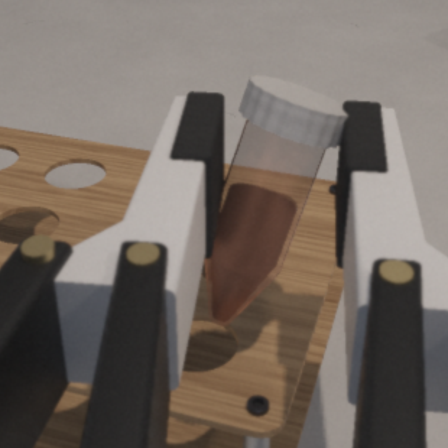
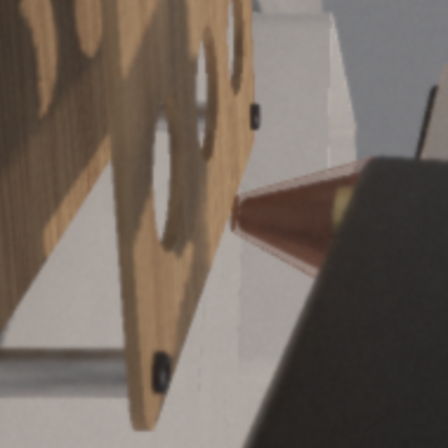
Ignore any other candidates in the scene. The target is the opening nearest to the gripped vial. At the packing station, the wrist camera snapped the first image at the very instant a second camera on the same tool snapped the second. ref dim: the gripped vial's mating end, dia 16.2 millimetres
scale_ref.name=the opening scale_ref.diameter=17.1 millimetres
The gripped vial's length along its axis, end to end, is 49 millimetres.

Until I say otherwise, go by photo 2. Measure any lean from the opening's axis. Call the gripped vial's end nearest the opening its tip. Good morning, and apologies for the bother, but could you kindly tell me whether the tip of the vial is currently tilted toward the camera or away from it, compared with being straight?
Toward
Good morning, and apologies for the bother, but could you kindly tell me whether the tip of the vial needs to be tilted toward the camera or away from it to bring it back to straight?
Away
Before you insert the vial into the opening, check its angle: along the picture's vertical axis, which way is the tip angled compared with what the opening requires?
Up
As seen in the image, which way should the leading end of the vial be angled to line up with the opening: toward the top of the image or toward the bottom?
bottom
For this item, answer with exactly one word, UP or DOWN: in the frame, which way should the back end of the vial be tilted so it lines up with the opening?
UP
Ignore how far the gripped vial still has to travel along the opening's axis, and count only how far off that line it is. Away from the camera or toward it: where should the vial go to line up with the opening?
Toward it
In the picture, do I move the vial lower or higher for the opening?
Move it higher in the picture.
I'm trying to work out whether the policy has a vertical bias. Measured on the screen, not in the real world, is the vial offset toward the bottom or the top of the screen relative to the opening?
Bottom
